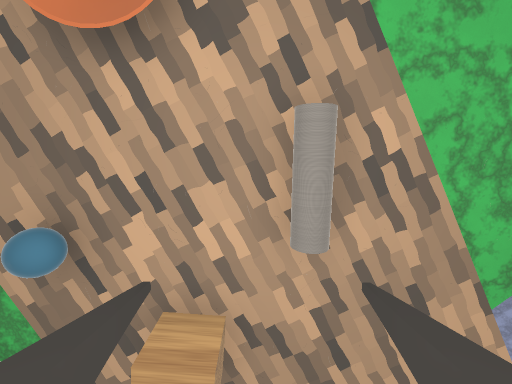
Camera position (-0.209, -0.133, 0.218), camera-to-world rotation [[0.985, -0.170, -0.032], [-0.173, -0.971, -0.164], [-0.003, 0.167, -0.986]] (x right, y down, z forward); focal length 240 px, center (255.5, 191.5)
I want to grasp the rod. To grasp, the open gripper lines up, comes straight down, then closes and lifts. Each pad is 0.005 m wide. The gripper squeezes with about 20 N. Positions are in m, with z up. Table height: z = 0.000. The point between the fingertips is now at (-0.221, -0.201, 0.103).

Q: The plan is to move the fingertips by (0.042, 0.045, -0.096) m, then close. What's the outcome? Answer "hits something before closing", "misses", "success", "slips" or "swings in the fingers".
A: success

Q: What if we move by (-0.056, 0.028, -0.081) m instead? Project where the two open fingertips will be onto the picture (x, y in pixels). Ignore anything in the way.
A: (120, 213) and (250, 213)

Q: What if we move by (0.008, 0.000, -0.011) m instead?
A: (172, 272) and (367, 273)

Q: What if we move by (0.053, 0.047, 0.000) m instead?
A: (233, 178) and (462, 179)

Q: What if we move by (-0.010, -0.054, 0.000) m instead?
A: (157, 376) and (354, 377)

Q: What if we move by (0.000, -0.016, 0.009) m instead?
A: (150, 325) and (373, 326)

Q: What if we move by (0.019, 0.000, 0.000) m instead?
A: (186, 279) and (398, 280)

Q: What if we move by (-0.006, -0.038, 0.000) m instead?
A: (156, 349) and (357, 350)
